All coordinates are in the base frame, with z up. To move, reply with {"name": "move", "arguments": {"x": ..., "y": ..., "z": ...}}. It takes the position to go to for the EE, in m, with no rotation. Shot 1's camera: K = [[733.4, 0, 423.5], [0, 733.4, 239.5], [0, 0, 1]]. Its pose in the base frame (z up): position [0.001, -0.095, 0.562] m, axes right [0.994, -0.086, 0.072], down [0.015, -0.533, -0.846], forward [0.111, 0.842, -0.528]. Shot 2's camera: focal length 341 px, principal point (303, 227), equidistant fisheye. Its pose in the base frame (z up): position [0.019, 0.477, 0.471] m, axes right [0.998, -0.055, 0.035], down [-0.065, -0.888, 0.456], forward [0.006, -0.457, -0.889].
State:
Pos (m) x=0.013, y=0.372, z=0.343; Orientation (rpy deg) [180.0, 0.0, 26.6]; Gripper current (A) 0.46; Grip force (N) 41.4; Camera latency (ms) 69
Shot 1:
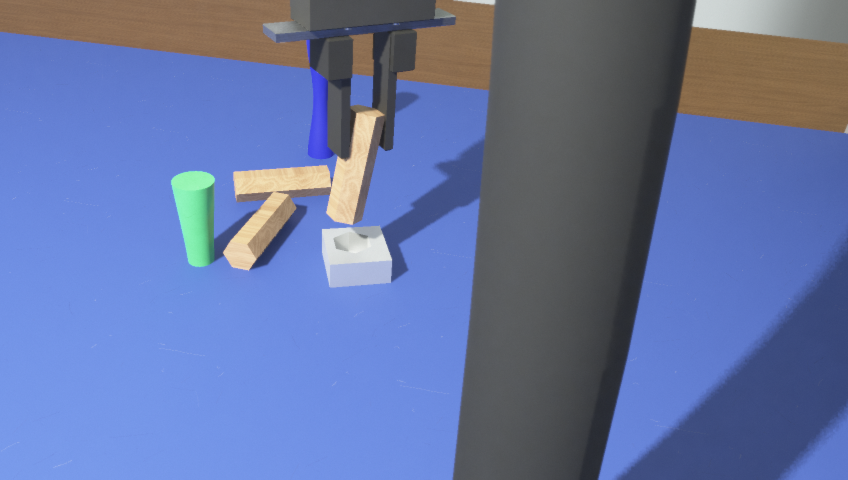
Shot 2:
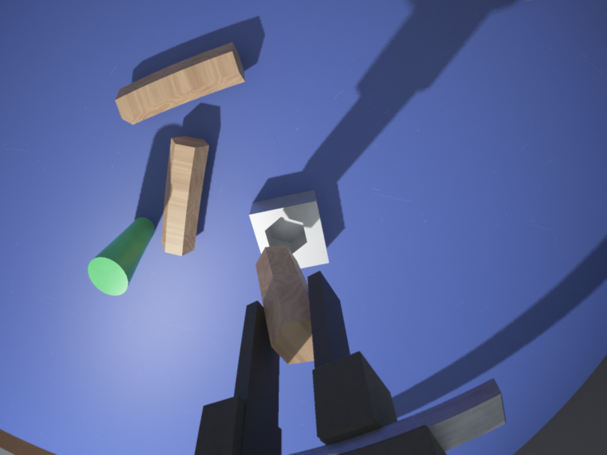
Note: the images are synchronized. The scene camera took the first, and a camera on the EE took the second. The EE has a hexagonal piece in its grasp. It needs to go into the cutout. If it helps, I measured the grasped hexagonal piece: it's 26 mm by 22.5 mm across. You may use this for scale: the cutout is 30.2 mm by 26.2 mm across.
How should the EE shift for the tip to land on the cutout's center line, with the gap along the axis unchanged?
{"name": "move", "arguments": {"x": 0.019, "y": 0.377, "z": 0.343}}
